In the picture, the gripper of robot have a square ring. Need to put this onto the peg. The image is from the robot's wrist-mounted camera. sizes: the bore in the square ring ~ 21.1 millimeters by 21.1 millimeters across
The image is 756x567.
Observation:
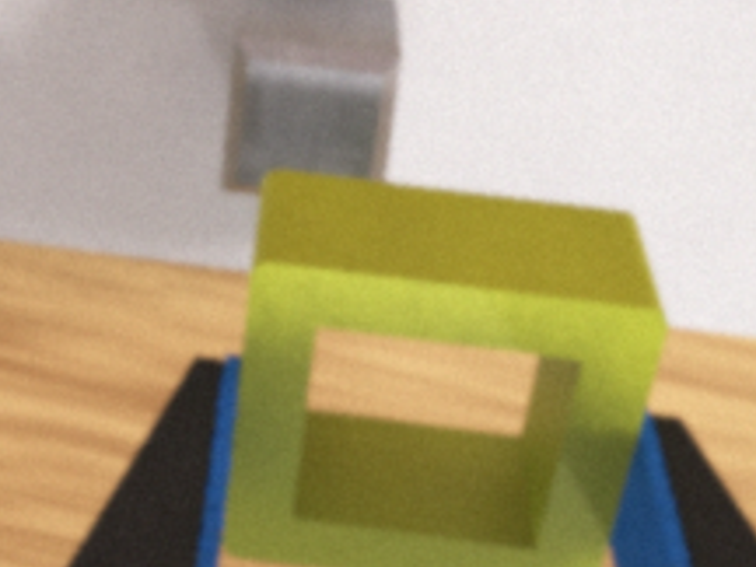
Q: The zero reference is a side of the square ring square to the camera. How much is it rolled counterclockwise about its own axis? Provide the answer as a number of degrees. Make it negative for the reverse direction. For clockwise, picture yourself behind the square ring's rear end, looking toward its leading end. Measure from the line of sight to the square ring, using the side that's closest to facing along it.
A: -10

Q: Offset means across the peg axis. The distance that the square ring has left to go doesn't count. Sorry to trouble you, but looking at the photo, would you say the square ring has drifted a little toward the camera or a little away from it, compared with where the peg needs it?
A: away

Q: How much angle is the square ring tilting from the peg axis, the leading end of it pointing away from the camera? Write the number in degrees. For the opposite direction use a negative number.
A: -11
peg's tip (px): [308, 131]
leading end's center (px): [424, 334]
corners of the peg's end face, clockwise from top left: [248, 60], [383, 75], [367, 200], [236, 184]
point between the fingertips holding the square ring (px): [425, 433]
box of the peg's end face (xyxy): [236, 60, 383, 200]
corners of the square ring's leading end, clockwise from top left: [263, 165], [641, 209], [570, 487], [234, 444]
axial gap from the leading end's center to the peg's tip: 13.7 mm
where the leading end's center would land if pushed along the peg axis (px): [418, 266]
